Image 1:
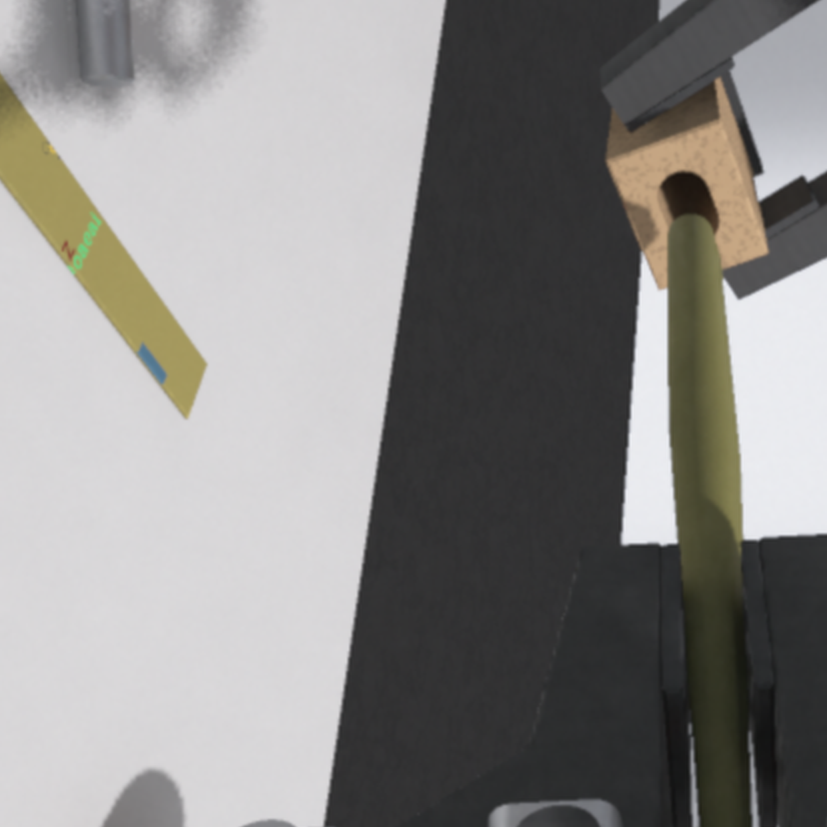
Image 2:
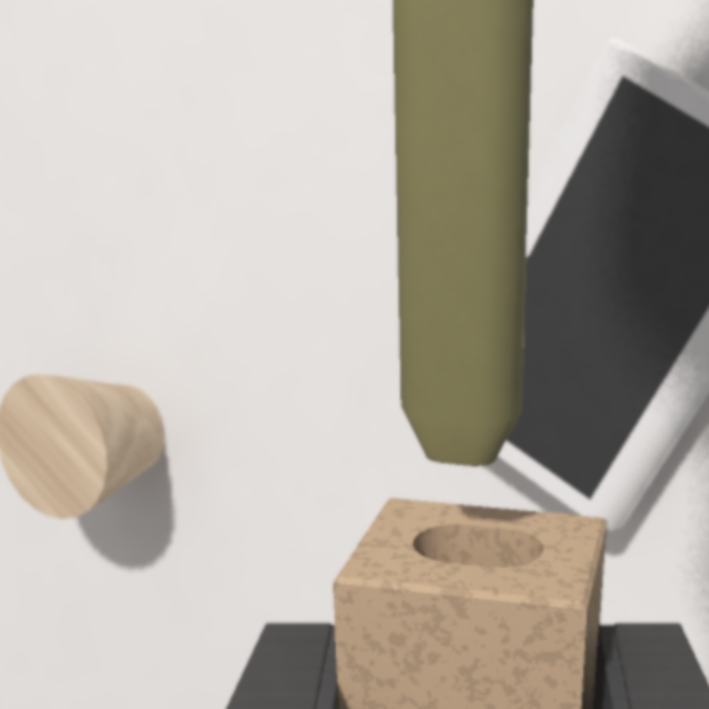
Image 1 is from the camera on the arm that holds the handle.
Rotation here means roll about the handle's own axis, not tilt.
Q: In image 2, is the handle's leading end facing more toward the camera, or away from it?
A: Away
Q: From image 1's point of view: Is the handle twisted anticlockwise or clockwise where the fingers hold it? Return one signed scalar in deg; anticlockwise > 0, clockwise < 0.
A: +13
